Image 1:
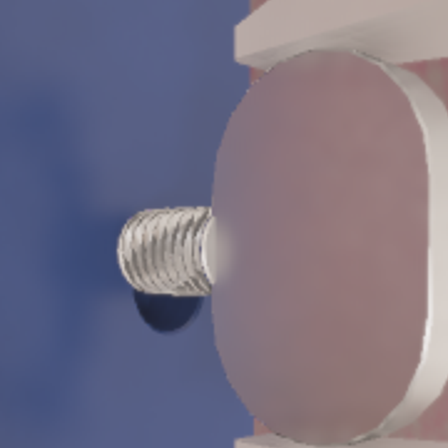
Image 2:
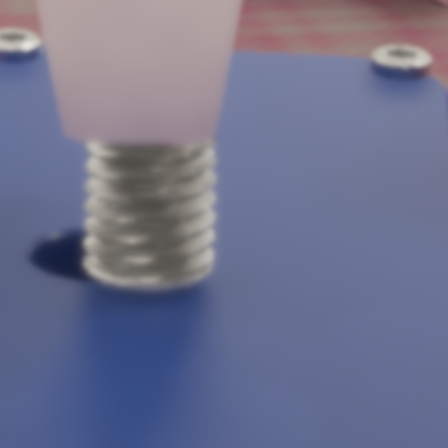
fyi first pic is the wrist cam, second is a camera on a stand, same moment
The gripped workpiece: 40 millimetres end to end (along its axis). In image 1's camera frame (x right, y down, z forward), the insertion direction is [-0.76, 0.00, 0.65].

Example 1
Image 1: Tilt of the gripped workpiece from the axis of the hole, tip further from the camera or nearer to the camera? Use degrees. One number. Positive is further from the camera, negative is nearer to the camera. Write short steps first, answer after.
If it were straight, the gripped workpiece would be seen about 40° from end-on
It's seen about 42° from end-on
Its rear end leans 42 - 40 = 2° further from the camera, so its tip points nearer to the camera
=> -2
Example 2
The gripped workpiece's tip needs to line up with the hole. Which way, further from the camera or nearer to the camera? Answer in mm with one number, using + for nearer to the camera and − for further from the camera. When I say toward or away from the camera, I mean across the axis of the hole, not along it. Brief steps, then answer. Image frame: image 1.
Image 1: tip at x=147, y=251, hole at x=170, y=287
Image 2: tip at x=148, y=269, hole at x=98, y=254
Let g be the gap along the axis, d the offset away from image 1's camera, and s the offset downward in image 1
s ≈ -4.4 mm
In image 1 it looks -2.6 mm out along the axis: 0.66 g + 0.75 d + 0.02 s = -2.6
In image 2 it looks -1.0 mm out along the axis: 0.93 g + 0.38 s = -1.0
Solving: g = 0.7 mm, d = -4.0 mm
=> -4.0
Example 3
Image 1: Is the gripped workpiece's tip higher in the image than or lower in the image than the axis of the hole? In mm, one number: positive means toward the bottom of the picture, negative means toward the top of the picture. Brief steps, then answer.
Tip at x=147, y=251, hole at x=170, y=287
Gap along the axis ≈ 0.7 mm
Pushed straight in, it lands at x=143, y=252
Its miss has a component of 36.4 px toward the top of the picture
Scale that way ≈ 8.35 px/mm
Offset = 36.4 / 8.35 = 4.4 mm
=> -4.4
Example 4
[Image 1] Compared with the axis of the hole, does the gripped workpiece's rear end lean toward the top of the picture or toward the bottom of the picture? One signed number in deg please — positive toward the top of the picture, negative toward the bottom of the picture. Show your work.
Tip at x=147, y=251
30 mm back along its center line: x=355, y=249
If it were straight, that would be at x=350, y=242
The difference has a component of 6.9 px toward the bottom of the picture
At about 10.3 px/mm, that's 6.9 / 10.3 = 0.7 mm
Its rear end leans asin(0.7 / 30) = 1° that way, so its tip points toward the top of the picture
=> -1
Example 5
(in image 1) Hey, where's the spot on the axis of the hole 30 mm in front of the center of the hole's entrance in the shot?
x=370, y=285
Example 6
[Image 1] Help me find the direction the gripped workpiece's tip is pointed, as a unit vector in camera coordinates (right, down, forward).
[-0.78, -0.02, 0.62]
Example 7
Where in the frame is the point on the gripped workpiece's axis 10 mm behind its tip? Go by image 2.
x=151, y=146
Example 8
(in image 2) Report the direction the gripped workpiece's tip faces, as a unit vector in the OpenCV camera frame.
[0.03, 0.92, 0.39]
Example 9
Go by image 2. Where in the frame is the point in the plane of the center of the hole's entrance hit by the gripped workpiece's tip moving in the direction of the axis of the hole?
x=148, y=277
